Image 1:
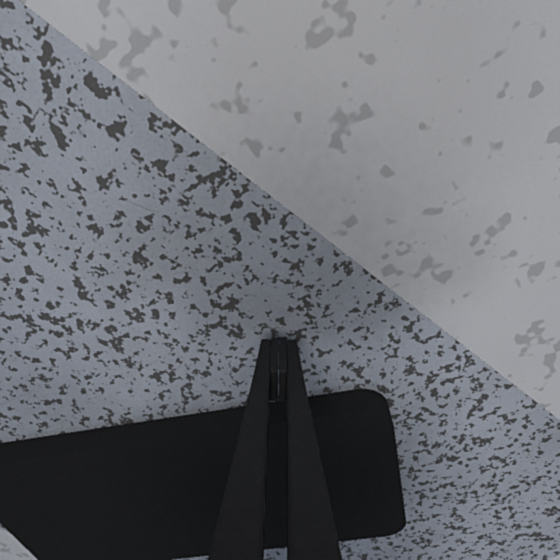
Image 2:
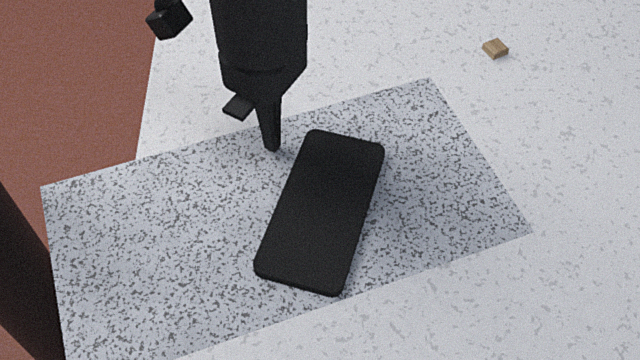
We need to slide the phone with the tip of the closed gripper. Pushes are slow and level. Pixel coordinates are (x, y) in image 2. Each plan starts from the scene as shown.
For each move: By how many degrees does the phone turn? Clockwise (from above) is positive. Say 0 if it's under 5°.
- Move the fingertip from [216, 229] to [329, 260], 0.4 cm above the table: -35
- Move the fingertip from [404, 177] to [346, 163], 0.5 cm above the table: -20
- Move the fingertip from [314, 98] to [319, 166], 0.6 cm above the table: 0
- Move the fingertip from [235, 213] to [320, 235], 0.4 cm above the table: -27
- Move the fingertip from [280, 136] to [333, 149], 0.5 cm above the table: 18
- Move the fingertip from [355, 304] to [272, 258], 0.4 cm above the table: 33
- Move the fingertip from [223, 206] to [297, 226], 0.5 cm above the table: -15
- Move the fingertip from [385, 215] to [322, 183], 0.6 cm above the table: -29
